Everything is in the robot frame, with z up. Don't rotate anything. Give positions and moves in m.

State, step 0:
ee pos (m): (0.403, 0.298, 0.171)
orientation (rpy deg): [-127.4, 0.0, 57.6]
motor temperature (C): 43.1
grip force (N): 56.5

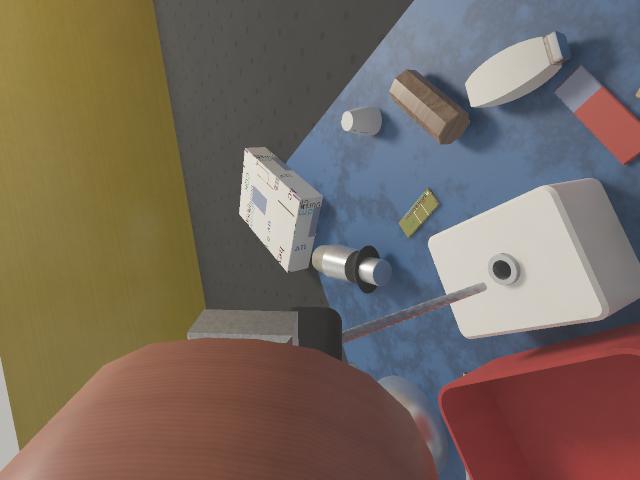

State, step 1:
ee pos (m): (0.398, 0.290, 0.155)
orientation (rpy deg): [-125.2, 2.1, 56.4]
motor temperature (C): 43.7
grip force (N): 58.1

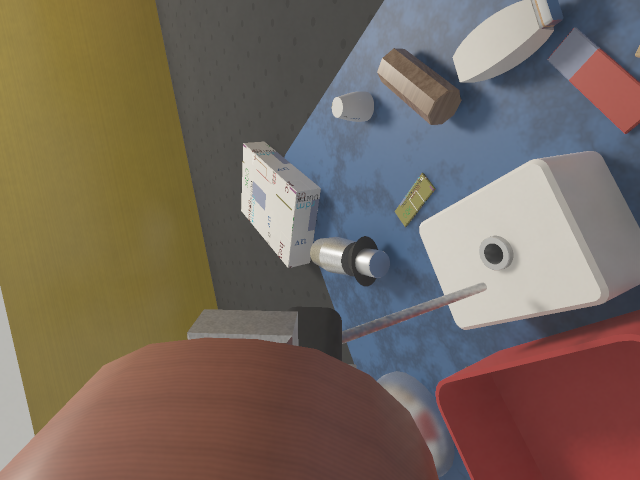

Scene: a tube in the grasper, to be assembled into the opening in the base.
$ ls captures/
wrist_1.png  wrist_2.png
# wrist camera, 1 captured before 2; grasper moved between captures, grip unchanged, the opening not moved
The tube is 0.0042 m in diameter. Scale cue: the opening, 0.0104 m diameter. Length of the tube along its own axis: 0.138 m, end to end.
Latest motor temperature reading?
43.7 C

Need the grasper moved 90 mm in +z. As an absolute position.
(0.398, 0.290, 0.245)
